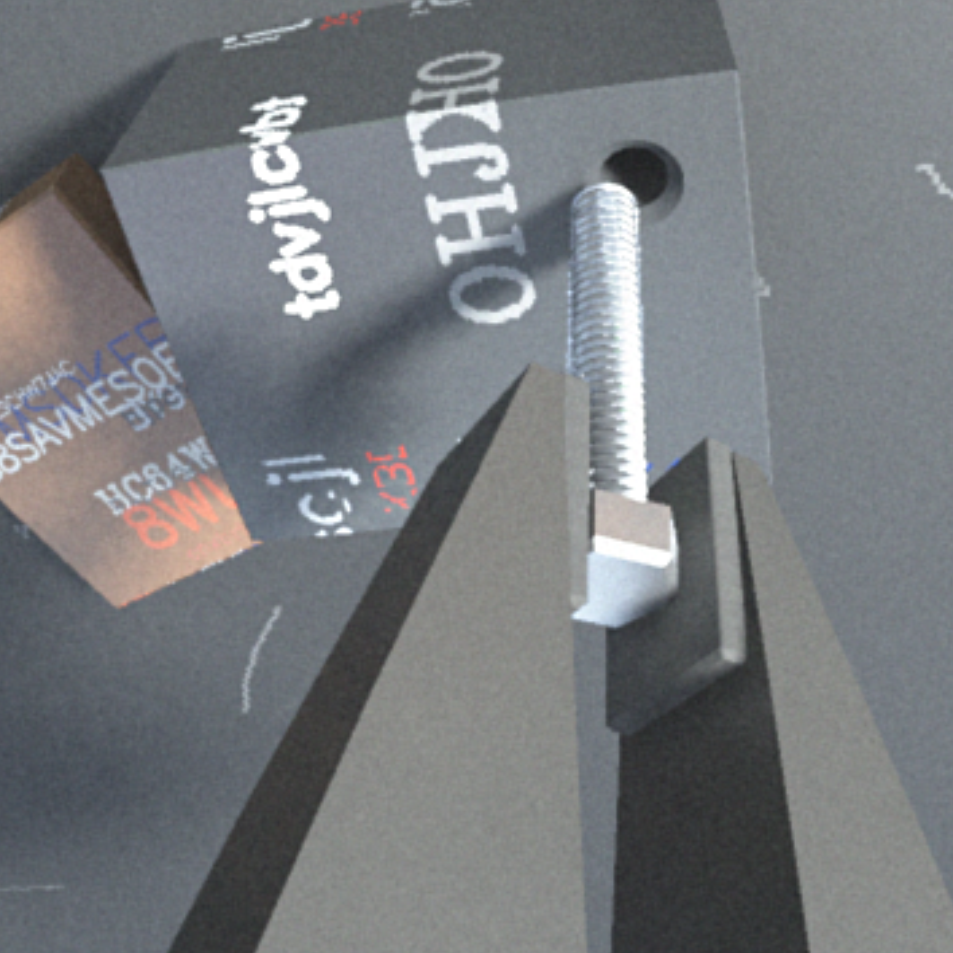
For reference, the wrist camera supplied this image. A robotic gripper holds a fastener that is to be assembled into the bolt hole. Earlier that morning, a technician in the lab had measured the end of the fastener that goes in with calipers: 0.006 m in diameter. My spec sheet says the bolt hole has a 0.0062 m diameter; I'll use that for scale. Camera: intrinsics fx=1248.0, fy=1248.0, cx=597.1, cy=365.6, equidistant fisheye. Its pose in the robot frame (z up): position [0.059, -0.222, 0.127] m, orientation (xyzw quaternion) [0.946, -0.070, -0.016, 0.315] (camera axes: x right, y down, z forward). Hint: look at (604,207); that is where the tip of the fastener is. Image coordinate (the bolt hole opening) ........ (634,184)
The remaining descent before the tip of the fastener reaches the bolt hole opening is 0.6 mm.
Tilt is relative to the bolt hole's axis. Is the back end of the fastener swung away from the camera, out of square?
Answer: Yes
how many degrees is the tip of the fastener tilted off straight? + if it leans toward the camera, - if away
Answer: +10°
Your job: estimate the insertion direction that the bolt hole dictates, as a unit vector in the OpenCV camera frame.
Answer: [-0.01, -0.60, 0.80]
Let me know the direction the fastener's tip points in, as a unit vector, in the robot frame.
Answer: [0.04, 0.17, -0.99]
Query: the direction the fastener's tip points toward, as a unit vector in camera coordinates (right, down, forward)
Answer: [0.00, -0.73, 0.69]
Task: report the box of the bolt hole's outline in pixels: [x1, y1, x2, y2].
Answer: [598, 153, 669, 215]
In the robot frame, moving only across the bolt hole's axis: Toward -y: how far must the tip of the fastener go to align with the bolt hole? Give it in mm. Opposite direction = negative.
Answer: -1.6
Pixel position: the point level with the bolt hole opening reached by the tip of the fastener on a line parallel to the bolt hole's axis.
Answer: (604,204)
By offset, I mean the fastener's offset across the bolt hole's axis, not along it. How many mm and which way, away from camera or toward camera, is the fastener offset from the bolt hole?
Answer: 1.8 mm away from the camera.
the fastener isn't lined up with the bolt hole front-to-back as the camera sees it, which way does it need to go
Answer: forward, toward the camera
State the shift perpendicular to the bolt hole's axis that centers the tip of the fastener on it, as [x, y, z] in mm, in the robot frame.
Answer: [2.9, 1.6, 0.0]
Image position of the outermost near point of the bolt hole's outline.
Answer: (632,153)
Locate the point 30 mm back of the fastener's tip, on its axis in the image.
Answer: (605,475)
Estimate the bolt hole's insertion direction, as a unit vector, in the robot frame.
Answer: [0.00, 0.00, -1.00]
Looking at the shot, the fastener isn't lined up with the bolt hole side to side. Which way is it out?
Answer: Left
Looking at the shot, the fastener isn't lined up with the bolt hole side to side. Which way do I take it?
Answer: Right
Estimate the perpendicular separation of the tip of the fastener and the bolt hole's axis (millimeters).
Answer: 3.3 mm
